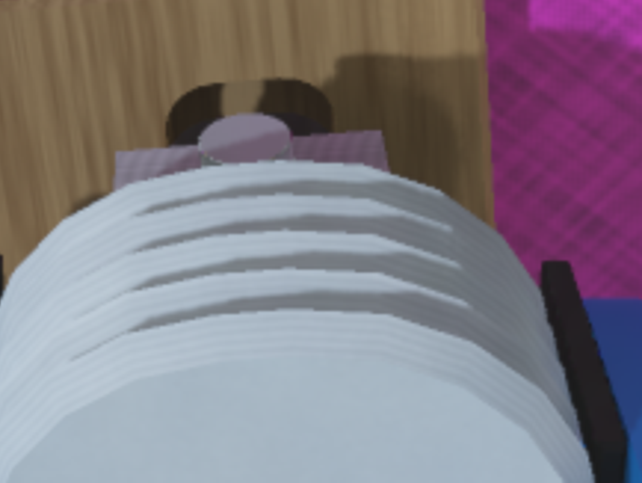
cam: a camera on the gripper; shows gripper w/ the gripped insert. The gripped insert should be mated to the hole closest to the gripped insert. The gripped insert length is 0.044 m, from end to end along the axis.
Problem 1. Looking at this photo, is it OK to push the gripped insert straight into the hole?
Yes. It's lined up and straight, so push it straight in.
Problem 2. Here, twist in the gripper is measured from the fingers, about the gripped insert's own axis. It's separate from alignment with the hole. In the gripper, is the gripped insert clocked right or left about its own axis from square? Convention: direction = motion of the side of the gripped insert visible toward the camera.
Left
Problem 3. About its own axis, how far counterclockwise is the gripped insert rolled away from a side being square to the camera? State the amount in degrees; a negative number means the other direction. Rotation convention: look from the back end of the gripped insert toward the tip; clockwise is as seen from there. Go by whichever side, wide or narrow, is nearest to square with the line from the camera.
2
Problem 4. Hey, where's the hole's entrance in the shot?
[258, 205]
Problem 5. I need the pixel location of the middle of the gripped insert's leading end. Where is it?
[260, 234]
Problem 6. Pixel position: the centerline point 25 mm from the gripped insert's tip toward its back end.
[273, 431]
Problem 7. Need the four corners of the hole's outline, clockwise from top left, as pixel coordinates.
[160, 88], [331, 72], [352, 317], [190, 330]
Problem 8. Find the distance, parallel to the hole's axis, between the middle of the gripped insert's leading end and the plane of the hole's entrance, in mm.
4.3 mm
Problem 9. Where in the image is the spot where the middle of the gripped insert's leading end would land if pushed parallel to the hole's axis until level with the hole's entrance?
[258, 206]
